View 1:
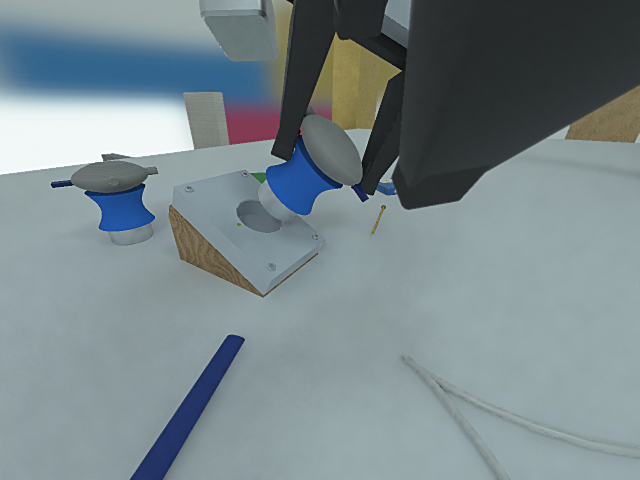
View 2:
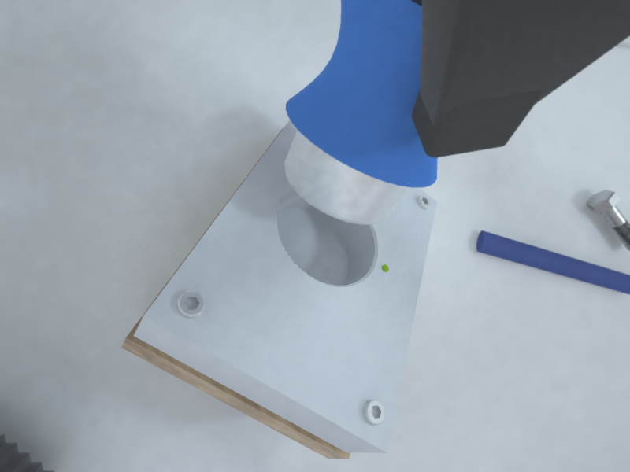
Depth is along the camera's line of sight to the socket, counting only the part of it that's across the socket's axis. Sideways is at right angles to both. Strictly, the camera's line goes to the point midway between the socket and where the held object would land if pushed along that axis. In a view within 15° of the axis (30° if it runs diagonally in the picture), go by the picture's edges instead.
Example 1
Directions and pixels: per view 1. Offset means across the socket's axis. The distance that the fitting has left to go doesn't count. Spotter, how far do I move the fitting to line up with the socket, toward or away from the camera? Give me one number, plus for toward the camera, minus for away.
+3.2 mm
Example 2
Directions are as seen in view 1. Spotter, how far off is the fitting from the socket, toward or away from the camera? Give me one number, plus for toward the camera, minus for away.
-3.2 mm
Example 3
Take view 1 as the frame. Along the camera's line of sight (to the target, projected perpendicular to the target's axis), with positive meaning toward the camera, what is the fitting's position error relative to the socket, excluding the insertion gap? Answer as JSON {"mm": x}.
{"mm": -3.2}
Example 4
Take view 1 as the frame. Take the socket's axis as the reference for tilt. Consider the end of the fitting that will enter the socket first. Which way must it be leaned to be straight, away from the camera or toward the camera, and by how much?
Away from the camera, 2°
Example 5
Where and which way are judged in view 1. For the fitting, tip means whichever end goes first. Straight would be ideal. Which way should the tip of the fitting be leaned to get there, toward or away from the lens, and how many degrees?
Away from the lens, 2°
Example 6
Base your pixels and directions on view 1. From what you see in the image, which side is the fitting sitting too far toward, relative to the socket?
The right
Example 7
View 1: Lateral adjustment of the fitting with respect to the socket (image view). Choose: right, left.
Left
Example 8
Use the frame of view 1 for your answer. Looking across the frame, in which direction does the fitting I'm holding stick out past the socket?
To the right.
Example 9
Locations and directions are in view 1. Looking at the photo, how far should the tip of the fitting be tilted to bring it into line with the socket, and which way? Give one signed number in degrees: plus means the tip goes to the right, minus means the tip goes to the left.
21°
